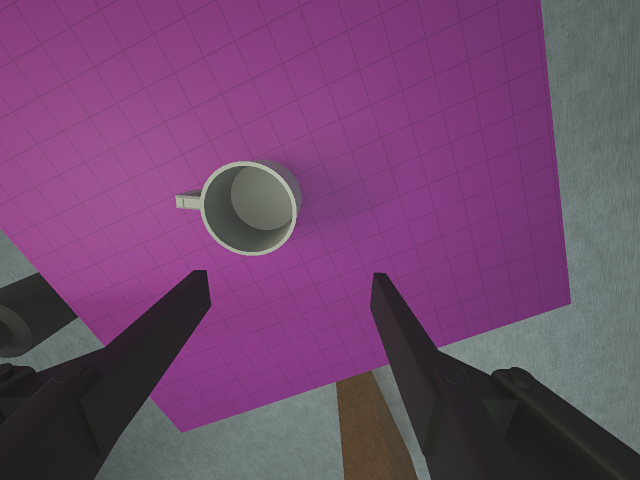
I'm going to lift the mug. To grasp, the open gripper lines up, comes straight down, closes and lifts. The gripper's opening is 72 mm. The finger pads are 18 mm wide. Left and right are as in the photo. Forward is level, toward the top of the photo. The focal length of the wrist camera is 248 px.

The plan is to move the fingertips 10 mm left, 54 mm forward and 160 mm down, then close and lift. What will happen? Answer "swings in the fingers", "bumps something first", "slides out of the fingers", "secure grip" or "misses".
bumps something first

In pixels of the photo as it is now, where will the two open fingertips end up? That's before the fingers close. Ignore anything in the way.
[257, 156] and [330, 158]

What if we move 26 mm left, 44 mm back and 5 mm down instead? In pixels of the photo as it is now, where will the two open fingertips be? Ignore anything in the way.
[175, 359] and [314, 360]

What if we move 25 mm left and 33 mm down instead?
[188, 259] and [316, 261]
